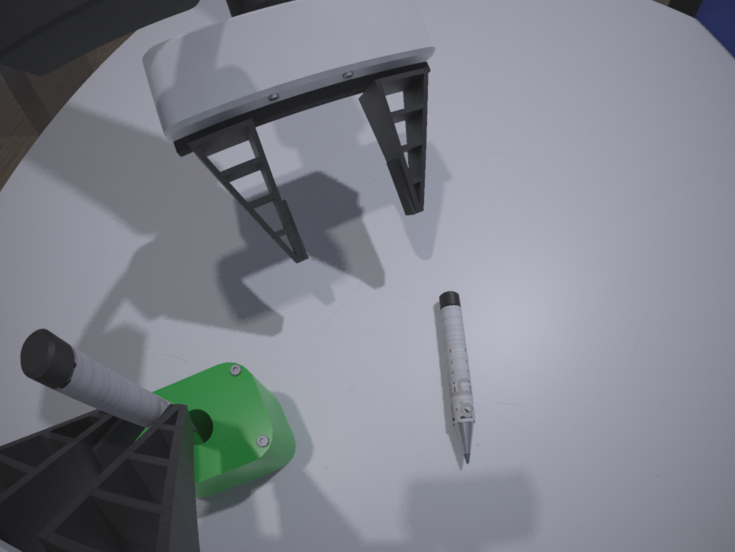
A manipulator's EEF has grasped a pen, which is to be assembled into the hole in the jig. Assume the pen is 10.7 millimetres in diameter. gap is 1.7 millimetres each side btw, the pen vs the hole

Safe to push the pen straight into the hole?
Yes. It's lined up and straight, so guide it straight in.

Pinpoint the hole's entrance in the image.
(196, 427)

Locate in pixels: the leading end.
(196, 429)

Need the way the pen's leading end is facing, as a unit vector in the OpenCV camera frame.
[0.00, 0.51, 0.86]

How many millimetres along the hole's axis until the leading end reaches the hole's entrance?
0.2 mm

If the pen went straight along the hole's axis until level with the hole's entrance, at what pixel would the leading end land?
(196, 430)
